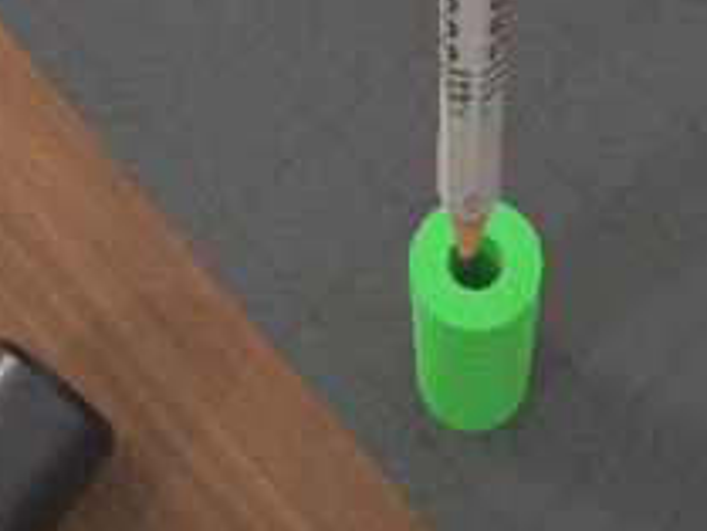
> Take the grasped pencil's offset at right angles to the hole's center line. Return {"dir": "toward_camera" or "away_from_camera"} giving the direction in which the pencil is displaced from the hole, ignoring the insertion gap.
{"dir": "toward_camera"}

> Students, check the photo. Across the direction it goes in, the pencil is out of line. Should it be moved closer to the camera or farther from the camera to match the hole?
Farther

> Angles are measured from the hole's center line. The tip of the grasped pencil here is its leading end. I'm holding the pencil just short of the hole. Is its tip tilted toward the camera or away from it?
Toward the camera.

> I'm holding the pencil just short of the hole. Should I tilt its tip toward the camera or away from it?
Away from the camera.

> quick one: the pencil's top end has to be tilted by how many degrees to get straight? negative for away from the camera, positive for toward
+18°

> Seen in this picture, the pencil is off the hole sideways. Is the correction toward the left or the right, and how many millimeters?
Toward the right, 1.2 mm

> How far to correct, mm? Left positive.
-1.2 mm

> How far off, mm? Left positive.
1.2 mm
